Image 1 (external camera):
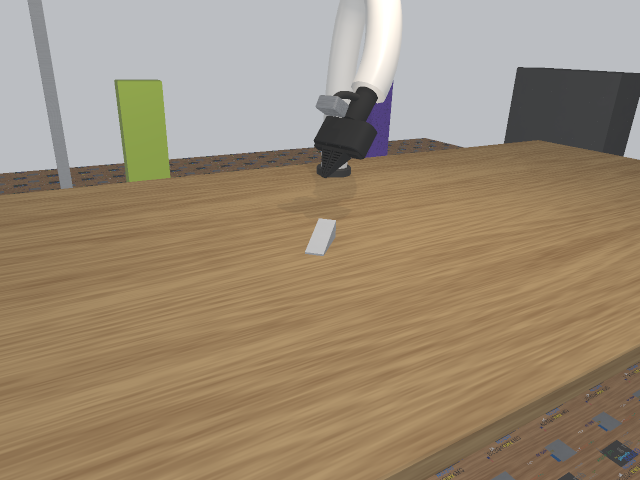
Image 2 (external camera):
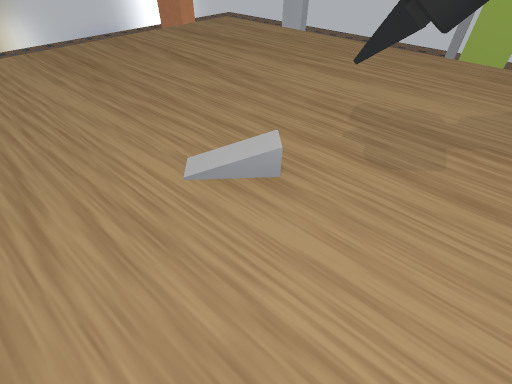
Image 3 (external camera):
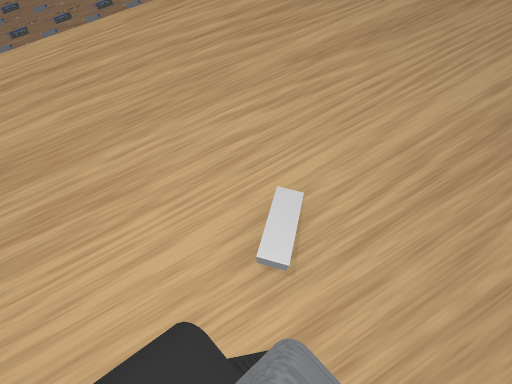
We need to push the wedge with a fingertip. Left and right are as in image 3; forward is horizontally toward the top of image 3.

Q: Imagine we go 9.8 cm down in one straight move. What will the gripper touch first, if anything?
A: The table
